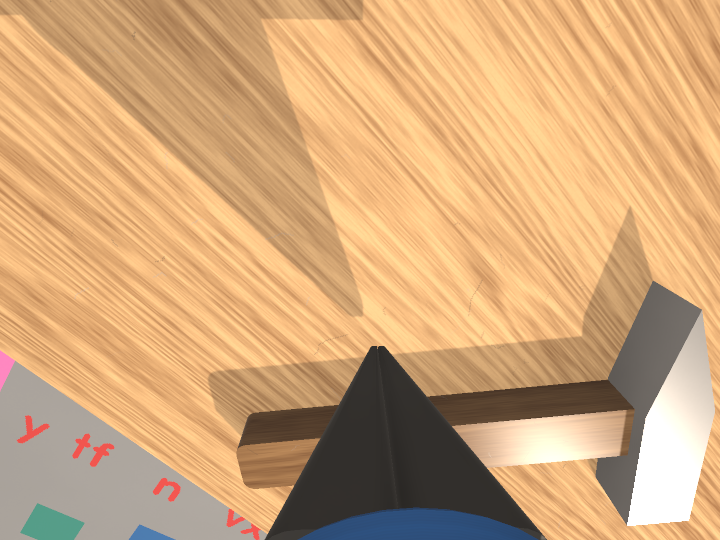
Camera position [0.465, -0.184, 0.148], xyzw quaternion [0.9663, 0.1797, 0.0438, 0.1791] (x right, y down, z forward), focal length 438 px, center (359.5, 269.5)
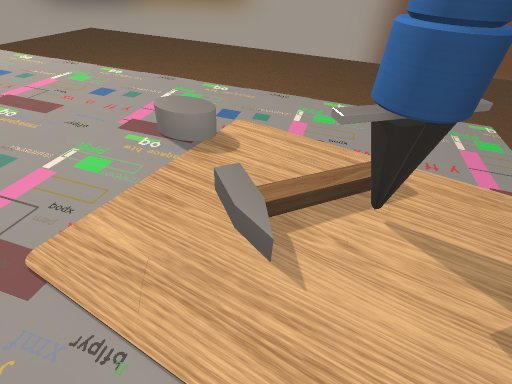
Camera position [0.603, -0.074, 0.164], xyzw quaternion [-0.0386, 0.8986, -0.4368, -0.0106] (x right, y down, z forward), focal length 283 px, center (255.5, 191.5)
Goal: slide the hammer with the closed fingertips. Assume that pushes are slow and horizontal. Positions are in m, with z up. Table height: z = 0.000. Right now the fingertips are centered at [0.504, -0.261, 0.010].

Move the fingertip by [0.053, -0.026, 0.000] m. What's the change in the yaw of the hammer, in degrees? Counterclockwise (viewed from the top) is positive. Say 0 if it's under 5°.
18
